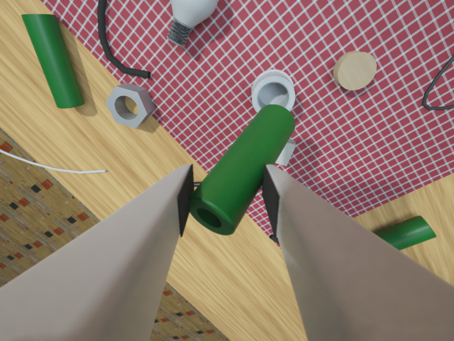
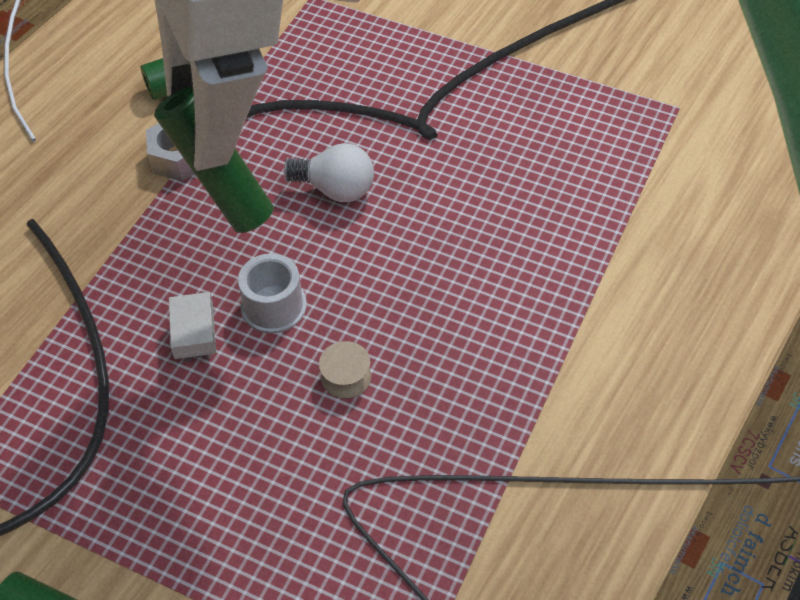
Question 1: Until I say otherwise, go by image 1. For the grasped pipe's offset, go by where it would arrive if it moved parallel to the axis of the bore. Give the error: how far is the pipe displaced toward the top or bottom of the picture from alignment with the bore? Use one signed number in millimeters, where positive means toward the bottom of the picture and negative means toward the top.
+2 mm
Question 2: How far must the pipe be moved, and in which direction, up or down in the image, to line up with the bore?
2 mm up
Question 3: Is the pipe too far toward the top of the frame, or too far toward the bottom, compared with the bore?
Too far toward the bottom
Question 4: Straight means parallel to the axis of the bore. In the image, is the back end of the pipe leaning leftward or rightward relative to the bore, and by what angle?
Leftward, 22°
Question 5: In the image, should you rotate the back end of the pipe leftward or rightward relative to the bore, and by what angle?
Rightward, 22°
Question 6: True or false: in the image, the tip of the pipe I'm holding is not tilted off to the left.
True
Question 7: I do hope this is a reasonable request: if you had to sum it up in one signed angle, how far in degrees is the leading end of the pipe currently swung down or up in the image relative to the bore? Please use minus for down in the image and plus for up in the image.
+16°
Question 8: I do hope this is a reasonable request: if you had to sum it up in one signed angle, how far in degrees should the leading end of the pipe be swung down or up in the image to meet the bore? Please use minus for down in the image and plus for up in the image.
-16°
